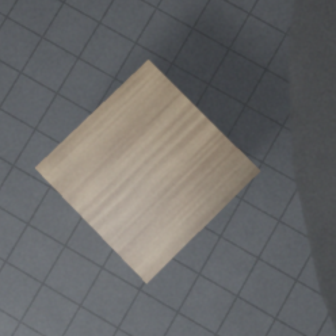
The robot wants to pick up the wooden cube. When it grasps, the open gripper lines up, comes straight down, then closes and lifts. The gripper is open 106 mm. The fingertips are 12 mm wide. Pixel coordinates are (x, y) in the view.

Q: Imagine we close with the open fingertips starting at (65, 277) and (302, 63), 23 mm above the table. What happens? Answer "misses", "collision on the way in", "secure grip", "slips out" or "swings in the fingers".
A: secure grip
